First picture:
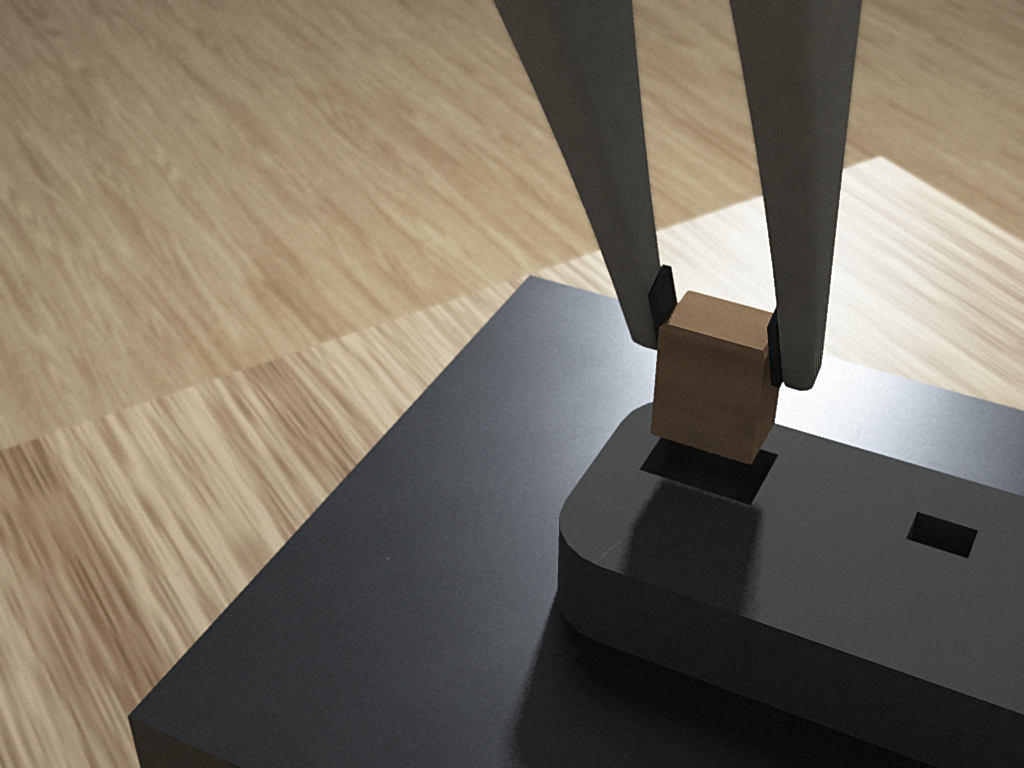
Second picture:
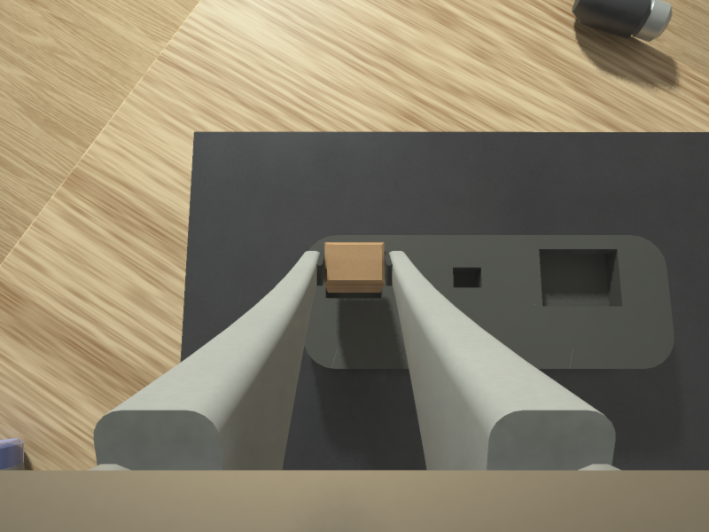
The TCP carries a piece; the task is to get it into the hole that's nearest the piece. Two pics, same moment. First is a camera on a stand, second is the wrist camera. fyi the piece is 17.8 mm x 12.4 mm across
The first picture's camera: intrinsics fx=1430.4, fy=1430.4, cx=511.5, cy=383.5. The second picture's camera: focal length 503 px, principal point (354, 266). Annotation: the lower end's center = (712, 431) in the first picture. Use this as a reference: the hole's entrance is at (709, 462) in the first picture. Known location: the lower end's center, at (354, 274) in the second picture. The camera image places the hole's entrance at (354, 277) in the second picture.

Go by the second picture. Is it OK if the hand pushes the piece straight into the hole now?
Yes. It's lined up and straight, so slide it straight in.
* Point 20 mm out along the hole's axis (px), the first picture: (719, 369)
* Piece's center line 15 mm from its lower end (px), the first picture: (720, 360)
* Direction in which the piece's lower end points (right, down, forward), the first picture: [0.00, 0.80, 0.61]
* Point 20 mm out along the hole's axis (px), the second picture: (354, 268)
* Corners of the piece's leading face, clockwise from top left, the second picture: (330, 259), (377, 259), (378, 290), (330, 290)
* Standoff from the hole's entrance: 6.8 mm
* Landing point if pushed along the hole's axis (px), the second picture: (354, 277)
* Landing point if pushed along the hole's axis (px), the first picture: (709, 462)
